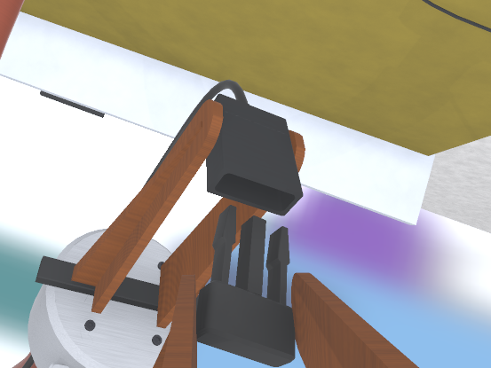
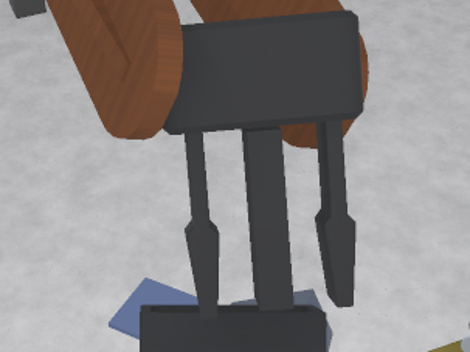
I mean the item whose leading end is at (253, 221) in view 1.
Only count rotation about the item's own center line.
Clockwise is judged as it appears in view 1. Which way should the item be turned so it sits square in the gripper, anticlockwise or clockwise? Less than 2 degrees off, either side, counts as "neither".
Anticlockwise

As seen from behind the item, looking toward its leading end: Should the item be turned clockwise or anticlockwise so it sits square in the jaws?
Anticlockwise

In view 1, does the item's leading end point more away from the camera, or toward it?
Away

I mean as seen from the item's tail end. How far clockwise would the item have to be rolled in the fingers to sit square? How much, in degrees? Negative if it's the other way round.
-27.2
